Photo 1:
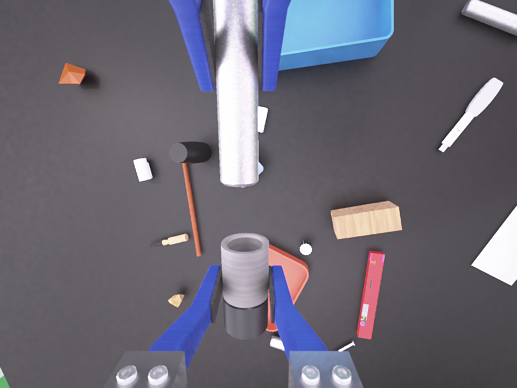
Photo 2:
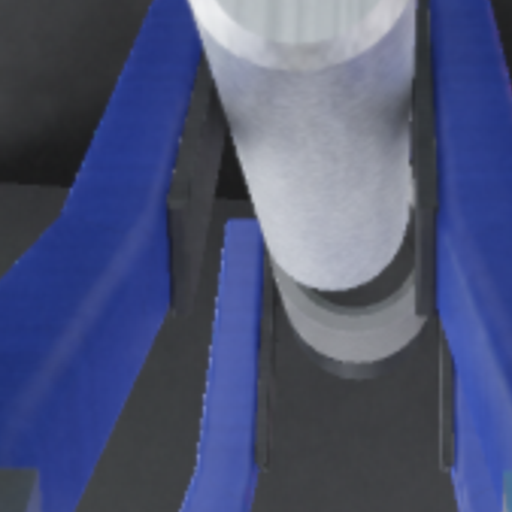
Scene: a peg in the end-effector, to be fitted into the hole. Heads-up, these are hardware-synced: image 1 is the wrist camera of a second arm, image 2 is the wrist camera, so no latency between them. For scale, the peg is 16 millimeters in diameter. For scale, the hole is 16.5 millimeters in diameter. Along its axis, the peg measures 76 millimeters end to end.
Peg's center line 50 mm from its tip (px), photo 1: (236, 53)
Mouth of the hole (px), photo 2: (355, 235)
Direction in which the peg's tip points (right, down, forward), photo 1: [0.00, 0.97, 0.25]
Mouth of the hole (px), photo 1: (245, 242)
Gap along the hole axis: 28.8 mm
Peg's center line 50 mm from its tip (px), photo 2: (315, 68)

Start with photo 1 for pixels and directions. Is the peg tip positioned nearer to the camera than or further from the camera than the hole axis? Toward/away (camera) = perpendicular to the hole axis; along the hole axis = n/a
Nearer

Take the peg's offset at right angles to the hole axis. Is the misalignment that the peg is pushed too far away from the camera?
No
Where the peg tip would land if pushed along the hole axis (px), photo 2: (340, 265)
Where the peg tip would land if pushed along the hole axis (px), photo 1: (240, 245)

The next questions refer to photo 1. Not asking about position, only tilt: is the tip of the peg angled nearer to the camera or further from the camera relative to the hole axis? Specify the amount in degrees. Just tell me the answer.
Nearer, 1 degree

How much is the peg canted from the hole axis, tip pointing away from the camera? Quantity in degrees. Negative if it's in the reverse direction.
-1

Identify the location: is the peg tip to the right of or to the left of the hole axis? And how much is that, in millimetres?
Left, 2.0 mm

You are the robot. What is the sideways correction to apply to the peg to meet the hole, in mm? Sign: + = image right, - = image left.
+2.0 mm
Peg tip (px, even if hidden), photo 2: (334, 213)
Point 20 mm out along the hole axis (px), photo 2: (352, 198)
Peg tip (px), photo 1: (239, 183)
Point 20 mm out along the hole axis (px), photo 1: (244, 201)

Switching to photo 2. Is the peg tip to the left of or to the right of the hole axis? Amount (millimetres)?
Left, 1.8 mm

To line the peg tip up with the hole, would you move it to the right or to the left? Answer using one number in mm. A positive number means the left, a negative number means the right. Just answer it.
-1.8
